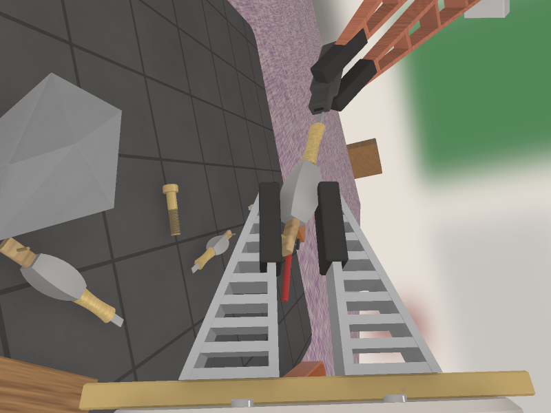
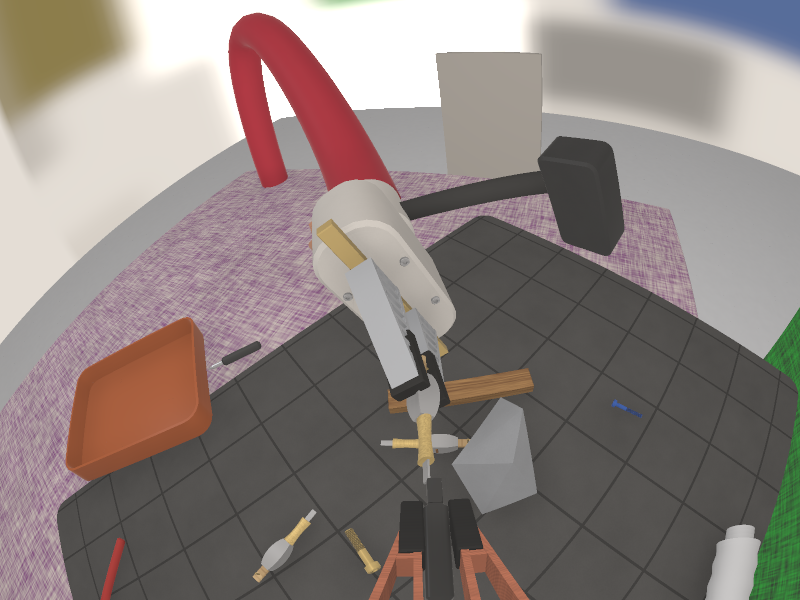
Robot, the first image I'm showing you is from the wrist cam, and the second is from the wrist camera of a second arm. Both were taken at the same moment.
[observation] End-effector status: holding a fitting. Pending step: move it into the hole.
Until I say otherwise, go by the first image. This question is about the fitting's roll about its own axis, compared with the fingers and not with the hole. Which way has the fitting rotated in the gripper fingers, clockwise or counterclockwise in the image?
Clockwise
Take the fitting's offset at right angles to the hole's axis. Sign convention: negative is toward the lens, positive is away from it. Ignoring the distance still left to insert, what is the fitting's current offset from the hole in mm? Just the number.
1.9
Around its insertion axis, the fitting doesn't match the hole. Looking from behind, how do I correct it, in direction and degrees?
Clockwise by 28°
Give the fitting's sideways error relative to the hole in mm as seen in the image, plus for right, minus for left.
+1.3 mm
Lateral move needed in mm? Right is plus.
-1.3 mm
